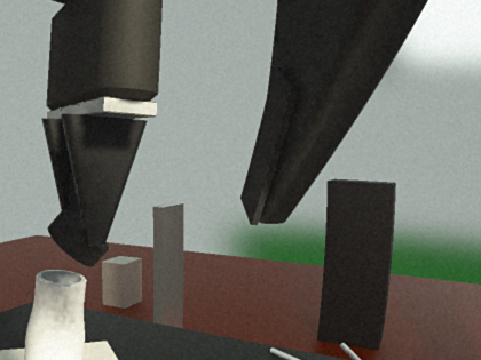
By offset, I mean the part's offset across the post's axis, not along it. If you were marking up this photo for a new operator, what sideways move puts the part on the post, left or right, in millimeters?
Left, 3.1 mm
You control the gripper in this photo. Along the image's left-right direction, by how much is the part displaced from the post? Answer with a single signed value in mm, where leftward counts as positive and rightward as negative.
-3.1 mm
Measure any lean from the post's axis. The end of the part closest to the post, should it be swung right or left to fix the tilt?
It should be swung right.
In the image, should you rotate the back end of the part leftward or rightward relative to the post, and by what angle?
Leftward, 34°
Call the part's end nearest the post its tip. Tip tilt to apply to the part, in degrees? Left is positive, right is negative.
-34°
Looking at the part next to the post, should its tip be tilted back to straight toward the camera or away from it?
Its tip should be tilted back toward the camera.
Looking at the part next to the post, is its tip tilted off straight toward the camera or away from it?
Its tip is tilted off away from the camera.
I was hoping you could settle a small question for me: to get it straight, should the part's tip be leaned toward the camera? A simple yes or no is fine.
Yes
